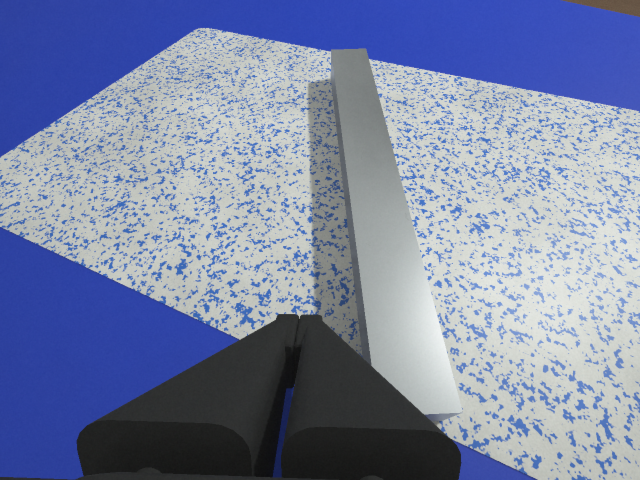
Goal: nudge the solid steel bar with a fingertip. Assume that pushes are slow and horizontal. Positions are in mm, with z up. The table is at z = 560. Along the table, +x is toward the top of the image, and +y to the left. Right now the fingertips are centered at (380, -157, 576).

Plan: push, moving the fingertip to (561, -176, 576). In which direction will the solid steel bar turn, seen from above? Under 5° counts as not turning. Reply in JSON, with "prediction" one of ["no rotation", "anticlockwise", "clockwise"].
{"prediction": "no rotation"}
